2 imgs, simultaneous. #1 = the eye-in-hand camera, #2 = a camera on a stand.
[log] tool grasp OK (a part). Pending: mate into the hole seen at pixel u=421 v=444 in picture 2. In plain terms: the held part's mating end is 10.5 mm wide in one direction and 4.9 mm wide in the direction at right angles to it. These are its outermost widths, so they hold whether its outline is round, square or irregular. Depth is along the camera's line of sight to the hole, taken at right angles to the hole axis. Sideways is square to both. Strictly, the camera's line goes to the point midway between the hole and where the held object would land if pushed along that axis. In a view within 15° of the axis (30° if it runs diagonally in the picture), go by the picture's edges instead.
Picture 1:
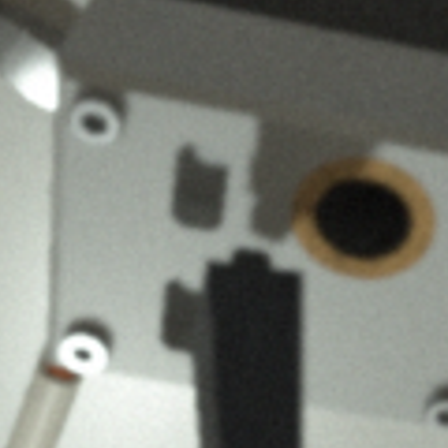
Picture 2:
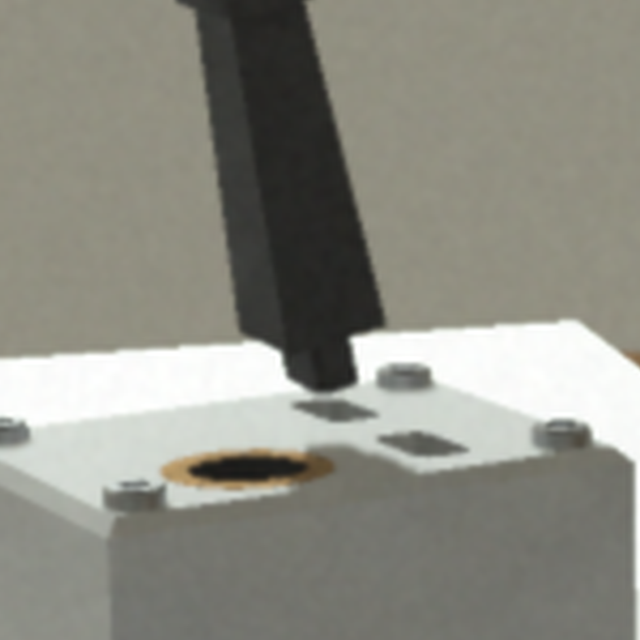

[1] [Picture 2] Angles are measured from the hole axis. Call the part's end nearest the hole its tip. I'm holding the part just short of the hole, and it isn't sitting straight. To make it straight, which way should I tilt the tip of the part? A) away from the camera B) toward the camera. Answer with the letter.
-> B
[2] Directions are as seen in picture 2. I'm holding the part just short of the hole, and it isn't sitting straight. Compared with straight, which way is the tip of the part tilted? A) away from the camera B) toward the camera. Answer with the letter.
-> A
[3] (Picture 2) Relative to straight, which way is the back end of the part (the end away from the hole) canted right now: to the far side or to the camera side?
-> Camera side
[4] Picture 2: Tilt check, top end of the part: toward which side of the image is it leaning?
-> Left
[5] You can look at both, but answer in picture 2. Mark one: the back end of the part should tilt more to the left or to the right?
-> right
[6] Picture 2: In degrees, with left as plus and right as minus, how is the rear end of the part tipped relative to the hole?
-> +9°
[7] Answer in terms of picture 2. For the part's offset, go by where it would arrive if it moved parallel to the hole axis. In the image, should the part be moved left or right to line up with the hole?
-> Right
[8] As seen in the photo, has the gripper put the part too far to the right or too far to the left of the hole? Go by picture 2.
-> It has put it too far to the left.
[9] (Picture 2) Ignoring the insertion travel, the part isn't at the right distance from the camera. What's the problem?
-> It's too far from the camera.
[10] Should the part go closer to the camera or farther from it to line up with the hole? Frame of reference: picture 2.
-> Closer
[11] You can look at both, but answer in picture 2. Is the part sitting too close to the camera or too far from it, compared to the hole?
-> Too far
